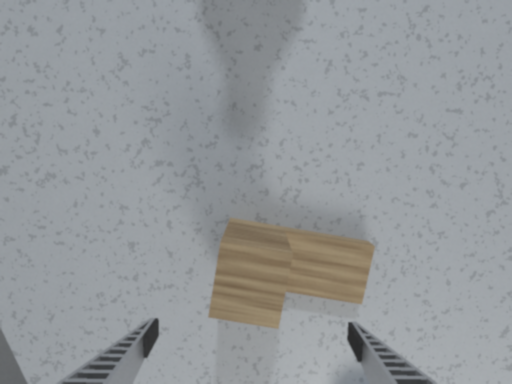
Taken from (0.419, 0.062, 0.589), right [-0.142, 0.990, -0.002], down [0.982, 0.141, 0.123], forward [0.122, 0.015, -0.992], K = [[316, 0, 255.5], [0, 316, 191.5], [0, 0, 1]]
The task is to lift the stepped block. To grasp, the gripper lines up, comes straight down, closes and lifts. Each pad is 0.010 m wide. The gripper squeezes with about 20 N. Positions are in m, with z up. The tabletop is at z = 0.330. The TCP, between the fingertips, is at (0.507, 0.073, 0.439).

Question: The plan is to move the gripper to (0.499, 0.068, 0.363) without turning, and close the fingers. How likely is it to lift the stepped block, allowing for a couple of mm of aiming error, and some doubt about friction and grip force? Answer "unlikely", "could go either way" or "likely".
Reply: likely

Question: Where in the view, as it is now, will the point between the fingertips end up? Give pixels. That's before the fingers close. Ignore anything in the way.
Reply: (248, 261)
